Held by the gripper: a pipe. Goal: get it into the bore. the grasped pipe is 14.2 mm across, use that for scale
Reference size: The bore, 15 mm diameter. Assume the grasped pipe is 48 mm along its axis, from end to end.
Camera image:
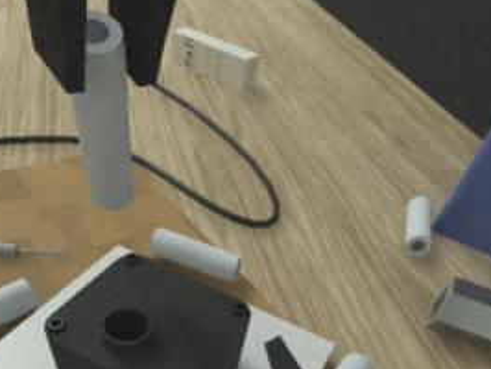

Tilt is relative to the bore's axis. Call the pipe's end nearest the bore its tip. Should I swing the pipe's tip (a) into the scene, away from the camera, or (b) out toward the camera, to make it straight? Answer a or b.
b

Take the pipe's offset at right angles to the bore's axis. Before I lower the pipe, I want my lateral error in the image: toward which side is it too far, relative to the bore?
The left.

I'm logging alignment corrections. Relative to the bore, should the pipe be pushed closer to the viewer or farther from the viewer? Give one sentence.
It should be pushed closer to the viewer.

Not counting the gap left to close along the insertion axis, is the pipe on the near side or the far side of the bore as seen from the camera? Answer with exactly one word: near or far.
far

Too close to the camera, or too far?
Too far.
